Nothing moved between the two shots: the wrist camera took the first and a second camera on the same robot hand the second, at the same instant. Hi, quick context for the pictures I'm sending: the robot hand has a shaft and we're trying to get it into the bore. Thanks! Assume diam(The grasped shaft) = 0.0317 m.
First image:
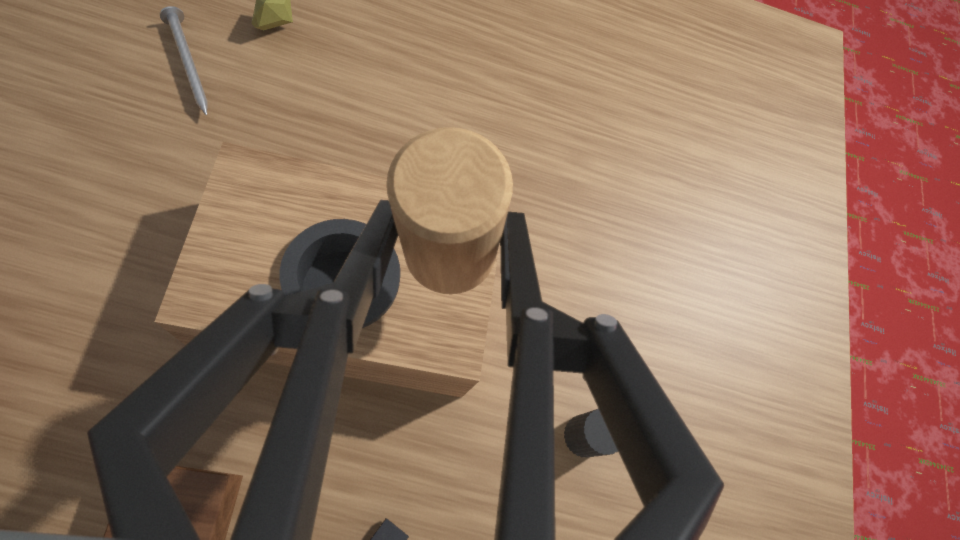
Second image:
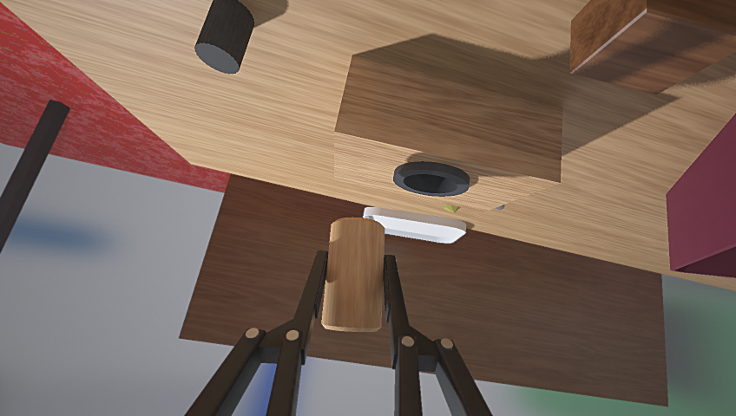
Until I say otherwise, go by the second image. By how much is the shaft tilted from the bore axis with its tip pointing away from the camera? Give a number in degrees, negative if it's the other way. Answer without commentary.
5
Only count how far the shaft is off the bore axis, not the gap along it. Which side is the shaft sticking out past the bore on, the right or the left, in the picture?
left
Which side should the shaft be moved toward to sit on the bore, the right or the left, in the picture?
right
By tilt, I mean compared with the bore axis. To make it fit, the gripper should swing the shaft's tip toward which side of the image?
Right
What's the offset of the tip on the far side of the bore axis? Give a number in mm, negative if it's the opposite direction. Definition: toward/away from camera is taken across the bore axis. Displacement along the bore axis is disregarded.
-2
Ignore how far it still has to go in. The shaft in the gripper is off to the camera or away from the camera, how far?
To the camera, 2 mm.
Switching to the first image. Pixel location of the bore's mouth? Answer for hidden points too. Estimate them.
(341, 271)
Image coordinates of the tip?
(450, 251)
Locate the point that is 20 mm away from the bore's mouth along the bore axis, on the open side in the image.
(338, 252)
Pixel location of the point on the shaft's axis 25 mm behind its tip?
(450, 226)
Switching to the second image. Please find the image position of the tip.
(358, 224)
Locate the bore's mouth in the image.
(429, 184)
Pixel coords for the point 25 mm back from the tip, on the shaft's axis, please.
(355, 266)
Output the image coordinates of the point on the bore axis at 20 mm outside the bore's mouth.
(425, 215)
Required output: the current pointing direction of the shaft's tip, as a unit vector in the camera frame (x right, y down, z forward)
[0.05, -0.95, 0.32]
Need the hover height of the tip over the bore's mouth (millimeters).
32
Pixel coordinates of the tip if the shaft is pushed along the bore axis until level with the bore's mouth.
(368, 173)
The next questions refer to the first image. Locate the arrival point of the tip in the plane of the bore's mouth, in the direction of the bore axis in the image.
(439, 281)
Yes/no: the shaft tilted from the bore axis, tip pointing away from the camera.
yes
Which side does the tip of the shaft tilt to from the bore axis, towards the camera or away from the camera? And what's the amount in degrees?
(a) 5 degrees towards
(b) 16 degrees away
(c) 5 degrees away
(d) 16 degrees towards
c
